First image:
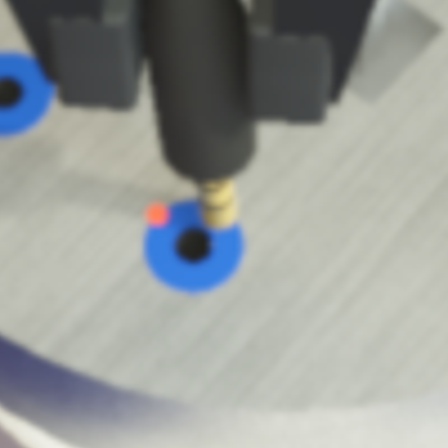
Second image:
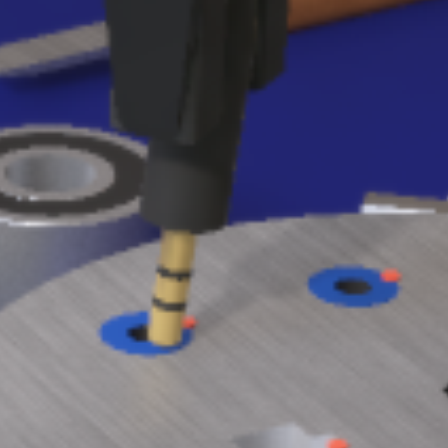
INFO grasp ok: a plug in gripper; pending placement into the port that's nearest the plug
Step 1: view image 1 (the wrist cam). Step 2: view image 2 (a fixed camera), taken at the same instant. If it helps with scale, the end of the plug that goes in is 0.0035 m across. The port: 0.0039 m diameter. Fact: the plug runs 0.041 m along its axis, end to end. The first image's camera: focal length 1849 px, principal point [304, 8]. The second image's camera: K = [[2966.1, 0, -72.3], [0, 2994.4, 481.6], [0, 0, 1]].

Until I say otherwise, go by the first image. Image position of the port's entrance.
[193, 245]

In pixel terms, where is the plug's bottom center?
[218, 216]

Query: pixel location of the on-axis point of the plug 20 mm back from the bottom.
[204, 106]

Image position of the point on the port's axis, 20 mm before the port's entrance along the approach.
[193, 154]

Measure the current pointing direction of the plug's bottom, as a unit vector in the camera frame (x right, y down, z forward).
[0.02, 0.58, 0.81]

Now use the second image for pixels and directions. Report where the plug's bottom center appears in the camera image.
[163, 342]

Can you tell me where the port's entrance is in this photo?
[146, 333]

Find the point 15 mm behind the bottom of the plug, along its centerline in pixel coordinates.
[184, 206]

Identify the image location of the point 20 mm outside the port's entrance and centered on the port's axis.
[152, 154]

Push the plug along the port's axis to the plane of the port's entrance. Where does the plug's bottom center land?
[163, 348]

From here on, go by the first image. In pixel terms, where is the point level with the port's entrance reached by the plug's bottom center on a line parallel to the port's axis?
[218, 219]

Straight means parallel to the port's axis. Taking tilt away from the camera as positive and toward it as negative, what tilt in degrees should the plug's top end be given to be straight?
-5°

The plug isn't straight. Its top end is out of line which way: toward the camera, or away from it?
away

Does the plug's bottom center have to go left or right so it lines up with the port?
left

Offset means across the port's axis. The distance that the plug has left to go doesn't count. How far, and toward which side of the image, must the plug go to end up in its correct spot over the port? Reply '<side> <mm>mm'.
left 2mm

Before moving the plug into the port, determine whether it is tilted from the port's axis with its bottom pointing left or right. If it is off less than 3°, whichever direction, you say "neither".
right

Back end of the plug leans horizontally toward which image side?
Left

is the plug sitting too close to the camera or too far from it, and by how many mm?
too far from the camera, 3 mm

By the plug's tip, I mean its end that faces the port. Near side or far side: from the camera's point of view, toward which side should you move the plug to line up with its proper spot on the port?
Near side

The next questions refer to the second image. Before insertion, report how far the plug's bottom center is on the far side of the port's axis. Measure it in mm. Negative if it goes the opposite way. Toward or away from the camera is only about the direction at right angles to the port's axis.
-3
